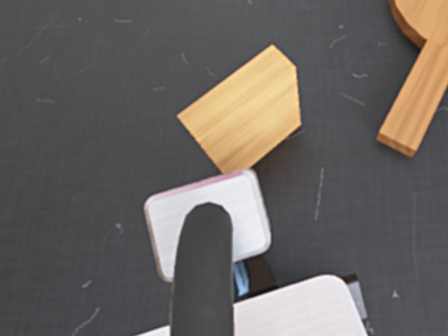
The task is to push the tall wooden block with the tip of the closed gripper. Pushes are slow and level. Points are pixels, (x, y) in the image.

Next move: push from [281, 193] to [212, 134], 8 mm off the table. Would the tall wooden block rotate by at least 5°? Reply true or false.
true
